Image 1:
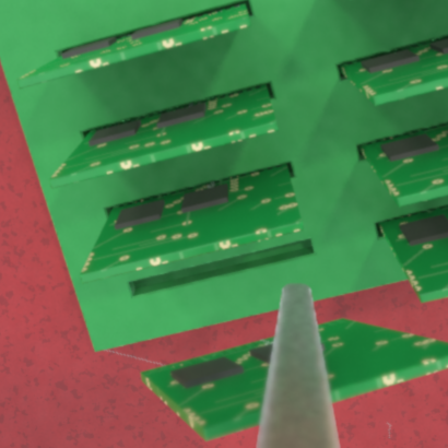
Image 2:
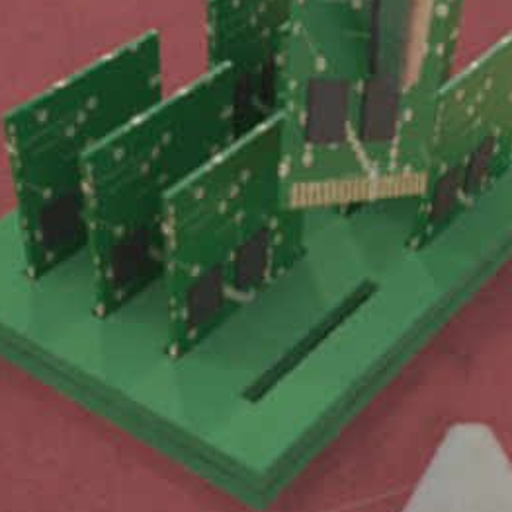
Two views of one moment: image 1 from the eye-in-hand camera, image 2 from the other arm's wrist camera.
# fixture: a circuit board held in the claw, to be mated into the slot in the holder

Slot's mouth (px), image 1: (220, 268)
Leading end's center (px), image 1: (246, 348)
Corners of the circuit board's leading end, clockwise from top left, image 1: (140, 371), (341, 318), (343, 326), (142, 380)
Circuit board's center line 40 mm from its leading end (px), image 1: (345, 391)
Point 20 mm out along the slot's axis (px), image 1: (218, 308)
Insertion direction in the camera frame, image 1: [0.05, -0.20, 0.98]
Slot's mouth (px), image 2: (313, 337)
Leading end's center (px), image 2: (357, 201)
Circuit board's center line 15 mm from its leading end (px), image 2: (366, 109)
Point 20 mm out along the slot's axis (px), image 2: (320, 253)
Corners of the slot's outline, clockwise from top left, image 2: (239, 394), (366, 278), (381, 285), (254, 403)
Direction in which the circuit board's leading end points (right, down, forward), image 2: [-0.08, 0.92, 0.38]
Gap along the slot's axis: 30.5 mm
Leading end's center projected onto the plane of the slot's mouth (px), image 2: (343, 333)
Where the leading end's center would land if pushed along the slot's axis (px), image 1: (243, 279)
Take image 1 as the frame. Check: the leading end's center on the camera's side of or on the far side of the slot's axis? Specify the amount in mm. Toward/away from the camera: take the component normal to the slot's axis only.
Far side, 2.6 mm
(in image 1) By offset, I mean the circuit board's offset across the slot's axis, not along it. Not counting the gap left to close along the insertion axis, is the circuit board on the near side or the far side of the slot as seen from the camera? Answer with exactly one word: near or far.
far
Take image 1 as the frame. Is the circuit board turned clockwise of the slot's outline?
Yes.
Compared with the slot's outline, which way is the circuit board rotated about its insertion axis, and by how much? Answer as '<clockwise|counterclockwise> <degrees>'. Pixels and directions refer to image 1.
clockwise 5.9
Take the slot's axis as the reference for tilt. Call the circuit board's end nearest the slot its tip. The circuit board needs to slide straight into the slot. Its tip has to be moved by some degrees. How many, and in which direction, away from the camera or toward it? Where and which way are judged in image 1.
20.5 degrees, toward the camera.
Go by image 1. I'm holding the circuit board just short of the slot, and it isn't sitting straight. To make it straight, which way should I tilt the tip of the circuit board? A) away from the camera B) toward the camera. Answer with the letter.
B
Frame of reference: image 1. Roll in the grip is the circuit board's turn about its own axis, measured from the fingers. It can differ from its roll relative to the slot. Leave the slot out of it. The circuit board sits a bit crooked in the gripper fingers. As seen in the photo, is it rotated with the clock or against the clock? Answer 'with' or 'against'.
against
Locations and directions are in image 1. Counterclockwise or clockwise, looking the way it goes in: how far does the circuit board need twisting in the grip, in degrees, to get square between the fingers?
clockwise, 3.7 degrees
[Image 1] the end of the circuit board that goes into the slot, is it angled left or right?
left
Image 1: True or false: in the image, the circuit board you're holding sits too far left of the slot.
False
